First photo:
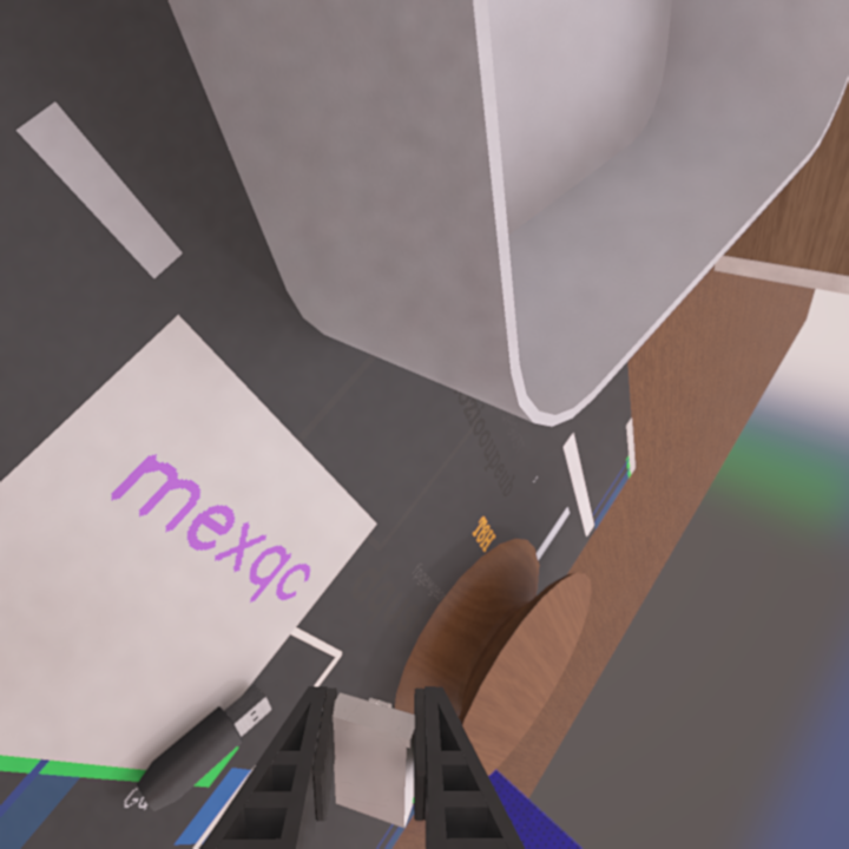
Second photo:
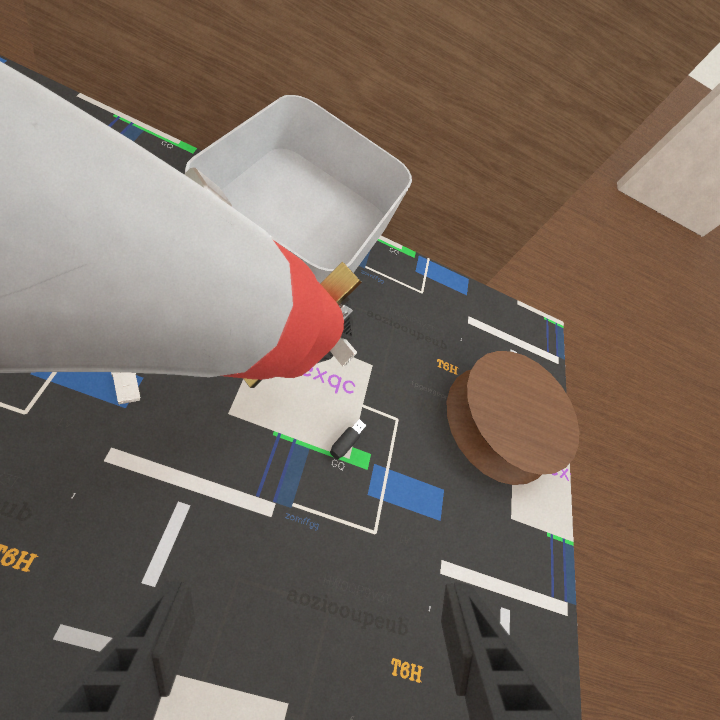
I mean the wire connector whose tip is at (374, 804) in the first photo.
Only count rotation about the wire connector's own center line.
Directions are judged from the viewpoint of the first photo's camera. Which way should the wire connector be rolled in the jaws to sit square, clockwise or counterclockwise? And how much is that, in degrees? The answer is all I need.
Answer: counterclockwise, 19 deg

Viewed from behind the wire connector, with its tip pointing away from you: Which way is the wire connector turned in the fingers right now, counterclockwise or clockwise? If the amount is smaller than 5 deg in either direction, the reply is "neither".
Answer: clockwise

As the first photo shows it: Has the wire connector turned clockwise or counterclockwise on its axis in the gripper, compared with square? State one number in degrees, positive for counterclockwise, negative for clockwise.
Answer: -19
